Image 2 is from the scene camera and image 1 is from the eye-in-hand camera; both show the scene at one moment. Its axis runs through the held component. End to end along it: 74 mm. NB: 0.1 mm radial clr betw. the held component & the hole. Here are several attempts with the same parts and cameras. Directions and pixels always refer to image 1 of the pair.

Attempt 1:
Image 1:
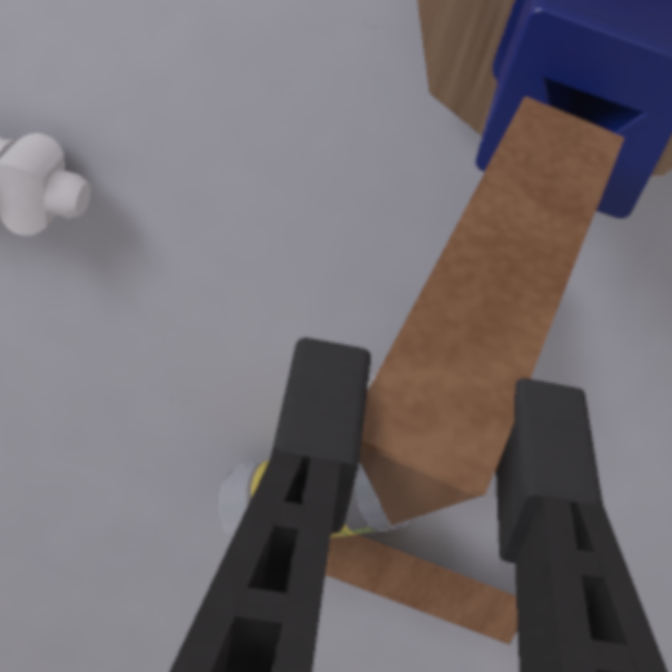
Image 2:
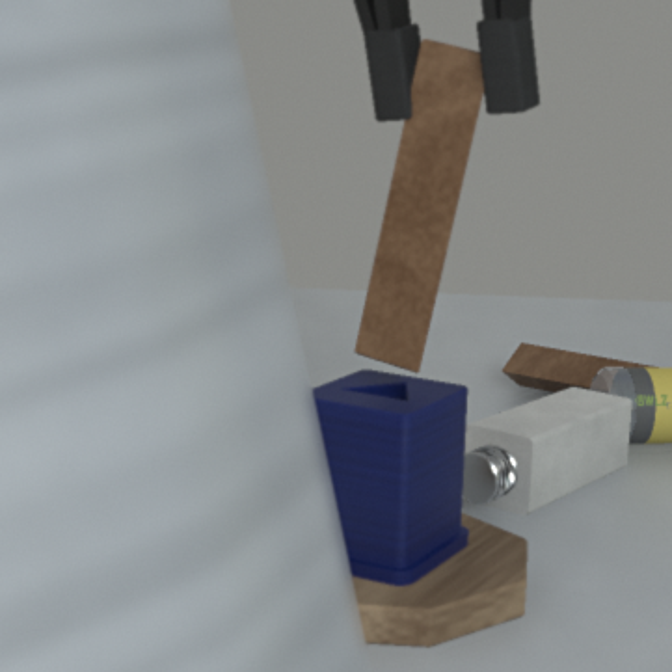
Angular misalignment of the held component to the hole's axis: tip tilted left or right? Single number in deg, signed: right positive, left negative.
10
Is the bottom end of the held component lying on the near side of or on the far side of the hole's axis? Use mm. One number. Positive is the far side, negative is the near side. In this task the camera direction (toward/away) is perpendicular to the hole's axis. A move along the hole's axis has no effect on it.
0

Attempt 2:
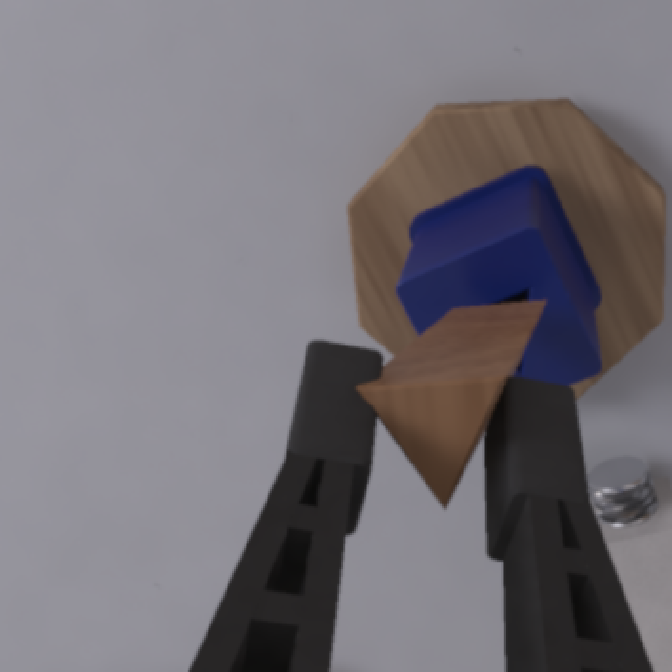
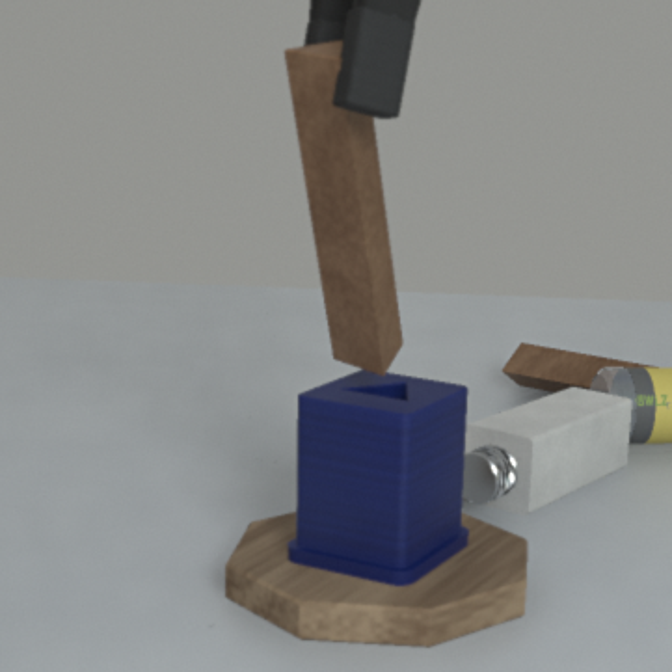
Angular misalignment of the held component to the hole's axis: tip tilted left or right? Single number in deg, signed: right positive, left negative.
5
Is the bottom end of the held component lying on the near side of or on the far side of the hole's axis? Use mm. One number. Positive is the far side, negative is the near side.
-3

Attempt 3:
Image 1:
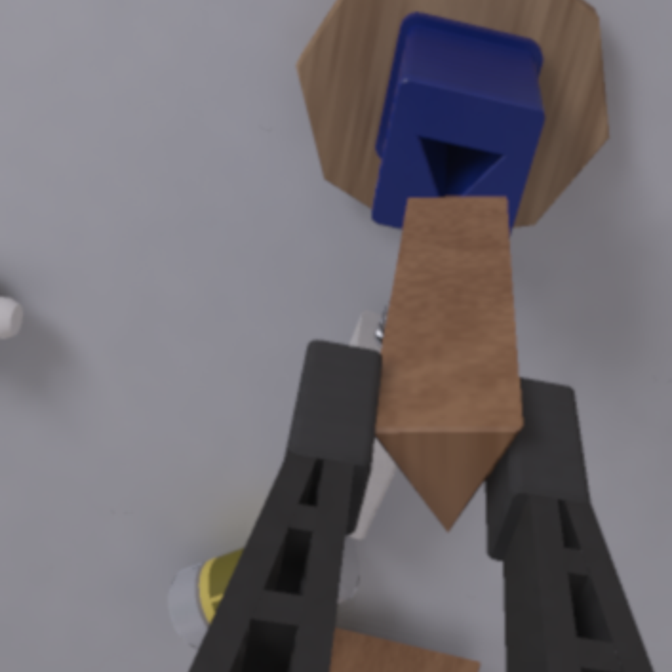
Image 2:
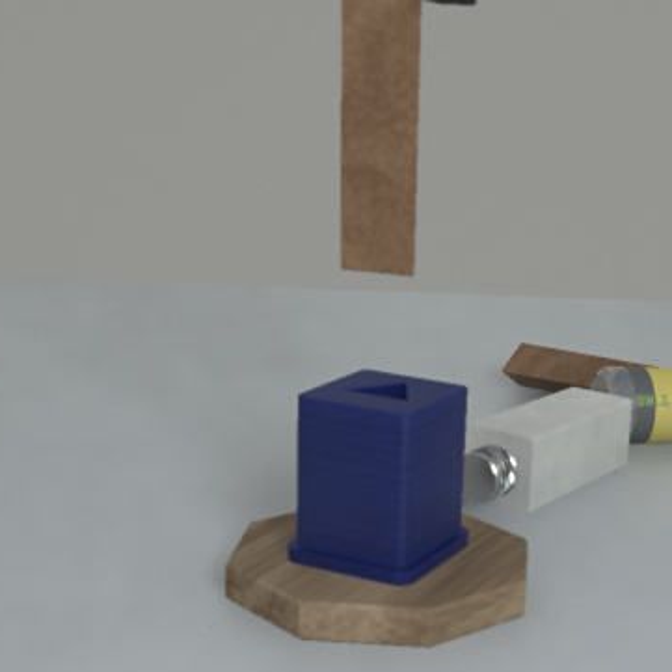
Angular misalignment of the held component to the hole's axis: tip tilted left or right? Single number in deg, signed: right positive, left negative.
1
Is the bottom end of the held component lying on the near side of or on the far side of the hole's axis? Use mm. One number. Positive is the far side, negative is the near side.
-3
